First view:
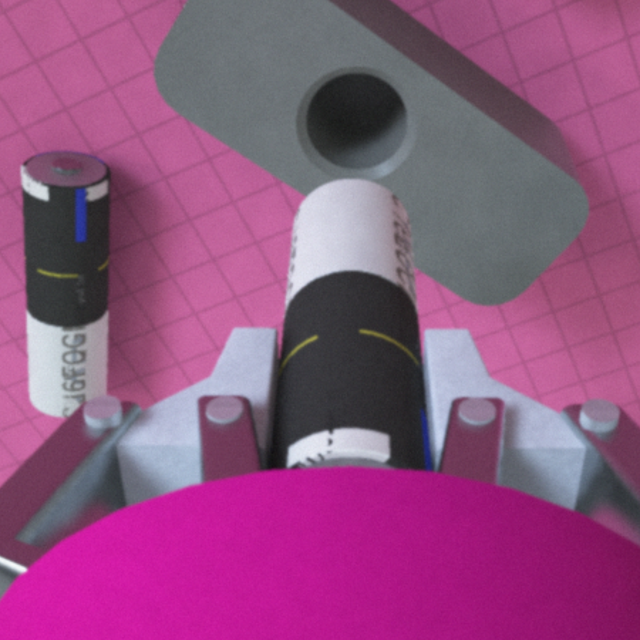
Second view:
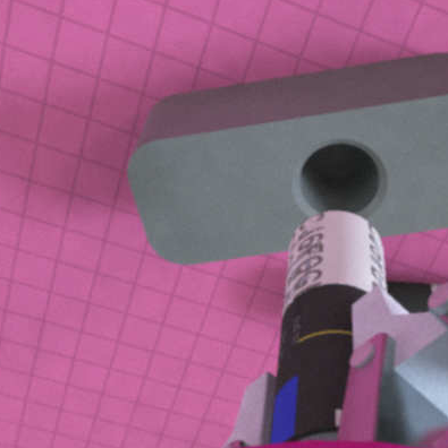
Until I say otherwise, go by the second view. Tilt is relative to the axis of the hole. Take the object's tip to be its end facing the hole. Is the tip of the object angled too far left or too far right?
Too far right

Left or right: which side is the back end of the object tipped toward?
Left

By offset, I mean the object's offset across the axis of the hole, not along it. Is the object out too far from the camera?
No

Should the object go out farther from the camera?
Yes

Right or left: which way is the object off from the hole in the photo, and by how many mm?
Left, 2.3 mm
